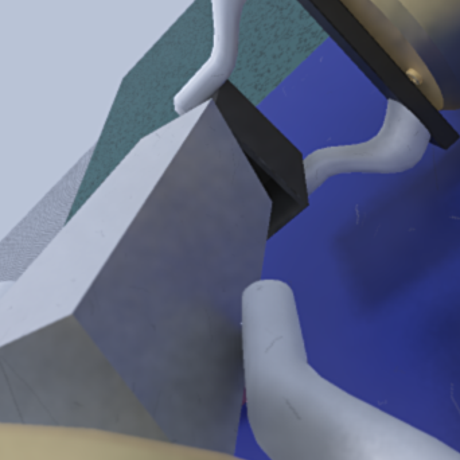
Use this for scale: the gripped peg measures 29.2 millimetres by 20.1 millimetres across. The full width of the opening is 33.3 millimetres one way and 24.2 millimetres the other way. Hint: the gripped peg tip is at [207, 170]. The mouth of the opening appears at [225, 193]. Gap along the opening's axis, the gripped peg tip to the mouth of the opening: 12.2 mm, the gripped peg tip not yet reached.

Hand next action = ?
Tilt the gripped peg's tail end 3.5° right, pivoting on its tip. Twist it 15.3° counterclockwise, as seen from its tail end. Move the gripped peg 5.9 mm right and 10.2 mm farther from the camera. Then slide it straight in.
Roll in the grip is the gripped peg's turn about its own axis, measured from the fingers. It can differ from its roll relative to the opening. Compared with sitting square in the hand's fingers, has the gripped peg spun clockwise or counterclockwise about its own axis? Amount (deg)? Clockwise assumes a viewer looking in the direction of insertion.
counterclockwise, 30.4°
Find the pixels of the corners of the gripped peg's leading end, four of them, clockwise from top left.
[141, 138], [211, 98], [272, 202], [203, 235]
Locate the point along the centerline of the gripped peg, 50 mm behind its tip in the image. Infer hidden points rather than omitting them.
[159, 274]
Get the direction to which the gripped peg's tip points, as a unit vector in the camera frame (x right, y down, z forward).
[0.17, -0.46, 0.87]
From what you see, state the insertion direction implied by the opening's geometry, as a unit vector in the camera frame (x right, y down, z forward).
[0.11, -0.47, 0.87]
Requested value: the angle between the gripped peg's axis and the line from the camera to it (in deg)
22.2°
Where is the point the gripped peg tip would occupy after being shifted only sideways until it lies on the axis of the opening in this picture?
[222, 212]
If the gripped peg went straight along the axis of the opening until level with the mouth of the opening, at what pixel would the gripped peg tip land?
[211, 154]
